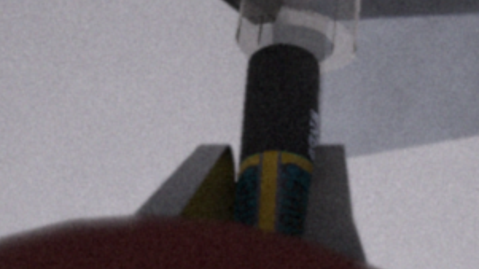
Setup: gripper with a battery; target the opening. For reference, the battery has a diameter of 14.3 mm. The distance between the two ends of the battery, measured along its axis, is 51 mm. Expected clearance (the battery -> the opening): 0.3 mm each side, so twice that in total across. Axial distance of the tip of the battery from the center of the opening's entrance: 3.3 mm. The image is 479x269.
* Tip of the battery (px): (283, 66)
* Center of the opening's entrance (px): (295, 45)
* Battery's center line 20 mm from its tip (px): (279, 149)
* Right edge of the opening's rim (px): (333, 50)
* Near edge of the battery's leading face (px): (286, 41)
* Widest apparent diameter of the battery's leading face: 72 px
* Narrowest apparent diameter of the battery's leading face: 47 px
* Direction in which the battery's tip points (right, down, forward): [0.00, -0.81, 0.59]
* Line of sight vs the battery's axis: 49°
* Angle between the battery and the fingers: 40°
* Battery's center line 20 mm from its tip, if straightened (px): (272, 159)
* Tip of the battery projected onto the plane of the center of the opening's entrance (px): (285, 52)
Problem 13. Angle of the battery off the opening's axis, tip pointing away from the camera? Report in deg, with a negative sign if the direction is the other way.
11
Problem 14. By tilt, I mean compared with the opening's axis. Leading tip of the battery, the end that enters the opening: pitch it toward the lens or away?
Toward the lens
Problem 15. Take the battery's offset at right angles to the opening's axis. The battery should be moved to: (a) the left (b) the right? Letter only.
b
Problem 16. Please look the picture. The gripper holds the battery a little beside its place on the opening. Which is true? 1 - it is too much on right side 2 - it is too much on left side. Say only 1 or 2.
2
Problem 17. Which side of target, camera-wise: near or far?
Far.
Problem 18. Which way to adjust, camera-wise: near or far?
Near.
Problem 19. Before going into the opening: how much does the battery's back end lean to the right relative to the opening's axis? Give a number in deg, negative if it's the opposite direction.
3
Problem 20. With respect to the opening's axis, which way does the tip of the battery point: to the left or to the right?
Left
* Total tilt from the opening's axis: 12°
